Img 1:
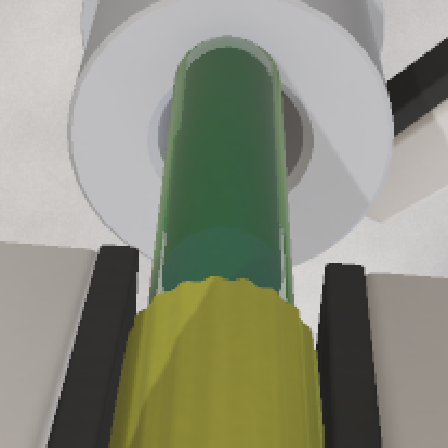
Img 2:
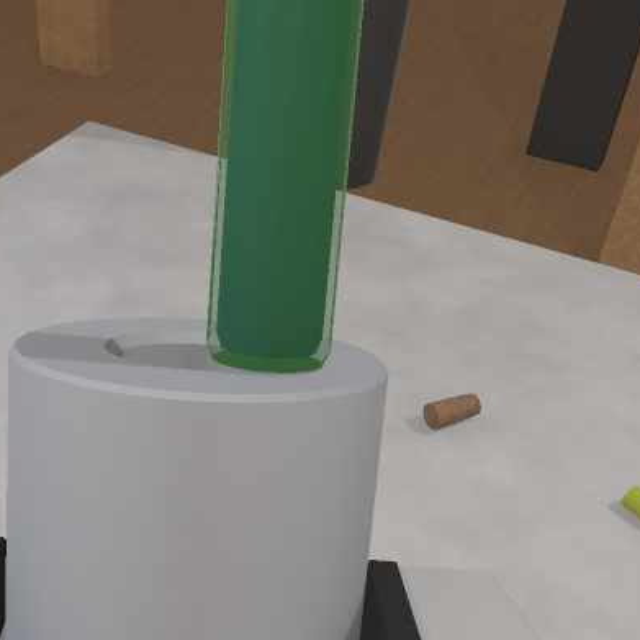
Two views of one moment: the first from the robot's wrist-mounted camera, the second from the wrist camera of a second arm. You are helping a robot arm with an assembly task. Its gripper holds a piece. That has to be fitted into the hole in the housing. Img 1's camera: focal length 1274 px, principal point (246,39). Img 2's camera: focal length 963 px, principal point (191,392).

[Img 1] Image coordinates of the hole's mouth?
(230,142)
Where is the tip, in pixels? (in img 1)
(227,80)
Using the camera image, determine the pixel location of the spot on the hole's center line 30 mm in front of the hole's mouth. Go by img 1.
(225,389)
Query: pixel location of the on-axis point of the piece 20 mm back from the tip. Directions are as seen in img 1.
(223,217)
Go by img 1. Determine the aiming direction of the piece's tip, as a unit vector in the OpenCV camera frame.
[0.00, -0.40, 0.92]
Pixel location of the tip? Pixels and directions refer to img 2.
(267,360)
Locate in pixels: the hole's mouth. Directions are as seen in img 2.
(199,349)
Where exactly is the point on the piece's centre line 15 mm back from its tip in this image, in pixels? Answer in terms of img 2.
(285,125)
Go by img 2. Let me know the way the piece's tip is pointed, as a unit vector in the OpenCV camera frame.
[-0.06, 0.97, 0.24]
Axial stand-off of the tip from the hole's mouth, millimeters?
0.1 mm
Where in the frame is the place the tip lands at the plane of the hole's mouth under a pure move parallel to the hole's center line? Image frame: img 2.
(266,362)
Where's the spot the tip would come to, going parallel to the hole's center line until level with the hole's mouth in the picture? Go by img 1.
(227,79)
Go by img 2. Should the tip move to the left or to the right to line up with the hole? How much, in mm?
4.6 mm left
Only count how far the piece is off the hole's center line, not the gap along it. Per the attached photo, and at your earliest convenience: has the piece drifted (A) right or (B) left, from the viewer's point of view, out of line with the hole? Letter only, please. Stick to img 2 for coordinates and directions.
A
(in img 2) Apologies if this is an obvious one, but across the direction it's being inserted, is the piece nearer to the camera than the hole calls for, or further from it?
nearer
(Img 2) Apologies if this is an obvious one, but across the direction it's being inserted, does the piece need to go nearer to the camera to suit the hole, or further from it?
further
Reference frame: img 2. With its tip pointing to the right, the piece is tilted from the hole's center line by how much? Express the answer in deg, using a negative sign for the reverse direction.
0.0
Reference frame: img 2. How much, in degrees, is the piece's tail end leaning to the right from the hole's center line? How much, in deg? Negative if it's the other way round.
0.0
